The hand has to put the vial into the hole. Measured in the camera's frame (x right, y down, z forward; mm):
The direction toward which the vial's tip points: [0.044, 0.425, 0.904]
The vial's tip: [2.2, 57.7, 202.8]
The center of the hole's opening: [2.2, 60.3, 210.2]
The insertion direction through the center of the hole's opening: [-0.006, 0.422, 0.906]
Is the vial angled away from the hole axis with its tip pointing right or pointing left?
Right

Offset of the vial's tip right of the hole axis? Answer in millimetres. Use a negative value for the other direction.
0.0

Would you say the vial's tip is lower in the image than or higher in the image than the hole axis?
Lower
